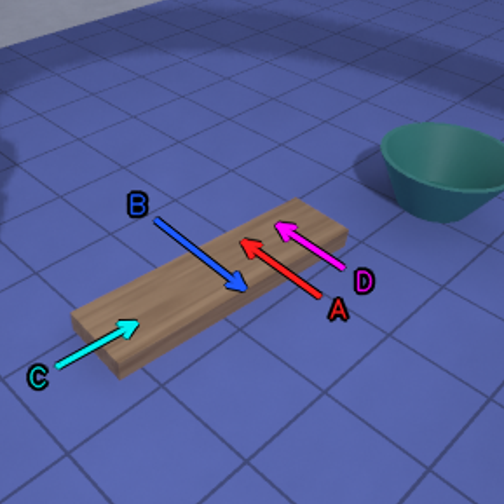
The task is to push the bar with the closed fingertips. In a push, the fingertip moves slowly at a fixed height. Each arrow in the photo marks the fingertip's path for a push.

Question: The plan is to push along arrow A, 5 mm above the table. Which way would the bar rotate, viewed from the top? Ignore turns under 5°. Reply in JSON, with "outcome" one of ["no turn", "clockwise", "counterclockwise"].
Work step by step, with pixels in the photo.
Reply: The push goes from (318, 295) to (244, 242).
In the photo, it goes mostly left.
The center of mass is at (219, 276).
The push's line passes above the center of mass.
Pushing left, above the center of mass, turns it counterclockwise.
Answer: {"outcome": "counterclockwise"}
